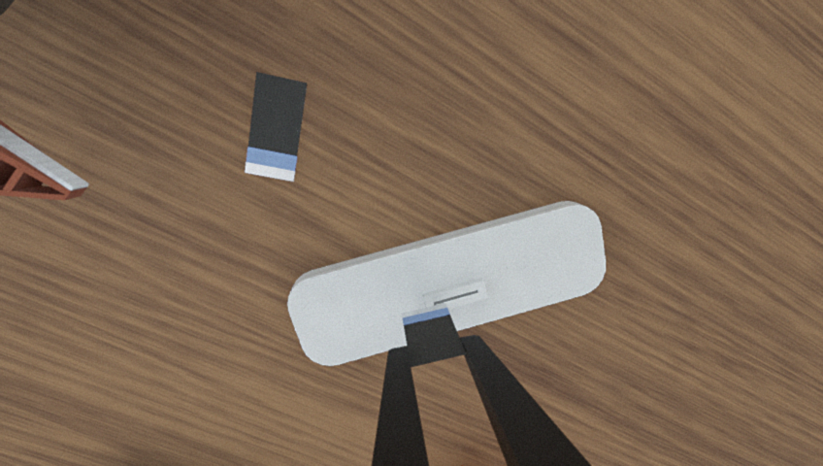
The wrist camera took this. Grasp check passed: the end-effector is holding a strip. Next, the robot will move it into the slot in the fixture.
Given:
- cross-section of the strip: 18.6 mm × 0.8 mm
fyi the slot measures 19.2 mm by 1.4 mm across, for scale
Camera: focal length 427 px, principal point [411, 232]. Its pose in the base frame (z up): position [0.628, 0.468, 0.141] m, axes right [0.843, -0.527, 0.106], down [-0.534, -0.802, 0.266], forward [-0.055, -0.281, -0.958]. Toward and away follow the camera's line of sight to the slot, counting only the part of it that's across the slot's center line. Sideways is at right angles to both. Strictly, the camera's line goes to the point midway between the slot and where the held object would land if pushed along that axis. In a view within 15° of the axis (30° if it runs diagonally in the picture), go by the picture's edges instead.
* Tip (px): [423, 309]
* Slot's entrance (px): [456, 297]
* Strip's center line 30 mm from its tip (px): [434, 347]
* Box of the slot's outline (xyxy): [433, 290, 478, 305]
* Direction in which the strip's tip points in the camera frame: [-0.10, -0.27, 0.96]
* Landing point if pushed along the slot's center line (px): [422, 306]
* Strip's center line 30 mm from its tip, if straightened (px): [435, 347]
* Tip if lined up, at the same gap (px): [457, 300]
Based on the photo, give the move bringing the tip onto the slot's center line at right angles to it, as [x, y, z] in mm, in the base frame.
[13.4, -4.8, 0.0]
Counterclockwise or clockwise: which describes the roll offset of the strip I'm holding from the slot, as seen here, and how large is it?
Clockwise, 3°.
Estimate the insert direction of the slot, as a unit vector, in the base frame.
[0.00, 0.00, -1.00]
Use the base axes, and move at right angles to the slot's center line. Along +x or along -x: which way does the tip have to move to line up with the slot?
+x
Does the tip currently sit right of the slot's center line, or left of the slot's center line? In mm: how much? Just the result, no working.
Left, 14 mm
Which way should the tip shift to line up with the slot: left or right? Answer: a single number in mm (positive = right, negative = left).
14
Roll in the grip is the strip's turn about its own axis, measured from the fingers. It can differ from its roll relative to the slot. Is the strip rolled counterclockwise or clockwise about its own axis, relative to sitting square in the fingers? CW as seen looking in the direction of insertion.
Counterclockwise
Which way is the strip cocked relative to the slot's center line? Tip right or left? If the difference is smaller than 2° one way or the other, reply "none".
none
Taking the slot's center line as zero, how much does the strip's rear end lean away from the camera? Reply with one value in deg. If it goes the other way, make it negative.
0
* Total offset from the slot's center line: 14 mm
